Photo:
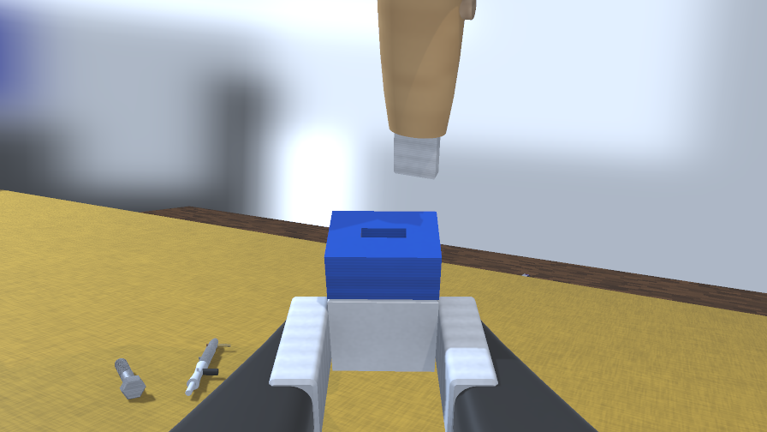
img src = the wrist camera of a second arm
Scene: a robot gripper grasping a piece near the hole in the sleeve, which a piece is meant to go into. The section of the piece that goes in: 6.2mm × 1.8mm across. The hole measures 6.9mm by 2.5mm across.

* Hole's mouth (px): (383, 232)
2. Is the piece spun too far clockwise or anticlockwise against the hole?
clockwise
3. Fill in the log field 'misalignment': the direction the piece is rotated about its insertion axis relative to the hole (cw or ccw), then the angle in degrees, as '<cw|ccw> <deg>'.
cw 18.4
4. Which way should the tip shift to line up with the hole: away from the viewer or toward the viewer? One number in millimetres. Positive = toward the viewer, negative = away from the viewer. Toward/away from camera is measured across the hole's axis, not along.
1.5
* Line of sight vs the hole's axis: 55.7°
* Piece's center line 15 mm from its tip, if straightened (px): (419, 72)
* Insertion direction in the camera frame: [0.00, 0.84, 0.54]
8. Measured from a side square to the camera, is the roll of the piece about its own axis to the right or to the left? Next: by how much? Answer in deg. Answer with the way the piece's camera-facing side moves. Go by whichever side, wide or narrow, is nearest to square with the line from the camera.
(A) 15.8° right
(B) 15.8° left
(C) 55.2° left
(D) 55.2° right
B
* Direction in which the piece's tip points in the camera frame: [0.00, 0.85, 0.53]
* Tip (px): (416, 173)
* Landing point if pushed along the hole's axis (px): (414, 227)
